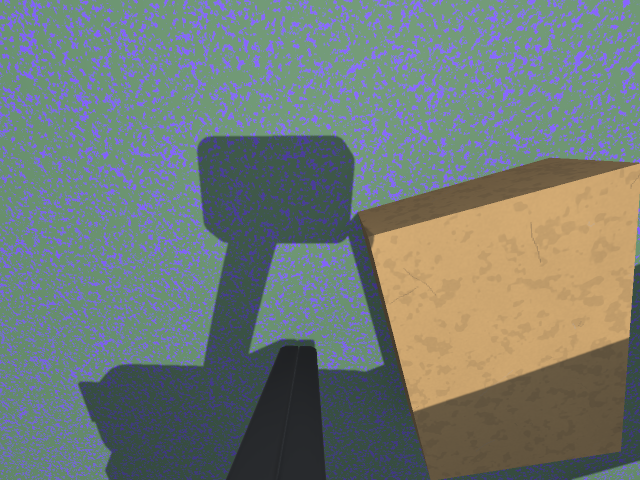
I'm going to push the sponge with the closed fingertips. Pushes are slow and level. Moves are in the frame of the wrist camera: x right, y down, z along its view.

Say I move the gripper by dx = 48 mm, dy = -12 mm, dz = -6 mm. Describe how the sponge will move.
It slides along with almost no turn.
